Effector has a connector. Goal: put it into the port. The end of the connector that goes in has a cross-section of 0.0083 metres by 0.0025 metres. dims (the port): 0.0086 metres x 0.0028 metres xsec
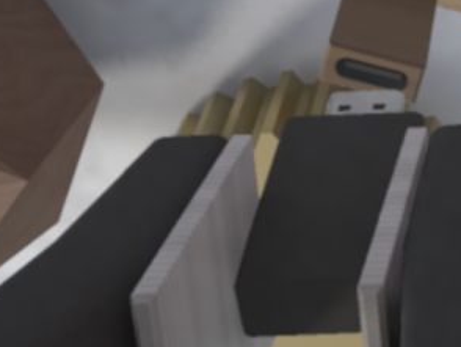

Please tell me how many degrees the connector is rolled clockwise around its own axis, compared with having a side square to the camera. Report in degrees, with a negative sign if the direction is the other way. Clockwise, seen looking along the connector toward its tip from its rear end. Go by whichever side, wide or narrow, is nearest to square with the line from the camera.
-17
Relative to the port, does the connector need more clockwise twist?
Yes.
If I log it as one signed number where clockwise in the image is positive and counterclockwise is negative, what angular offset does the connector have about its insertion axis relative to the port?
-20°
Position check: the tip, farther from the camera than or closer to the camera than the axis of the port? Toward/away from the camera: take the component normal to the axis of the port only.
closer
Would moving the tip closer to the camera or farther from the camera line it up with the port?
farther
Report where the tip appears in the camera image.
(367, 99)
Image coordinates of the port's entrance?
(371, 74)
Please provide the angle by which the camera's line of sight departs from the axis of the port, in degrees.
34
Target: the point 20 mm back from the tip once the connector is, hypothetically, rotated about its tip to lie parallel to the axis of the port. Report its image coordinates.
(339, 220)
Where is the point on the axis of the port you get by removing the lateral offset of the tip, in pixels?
(363, 112)
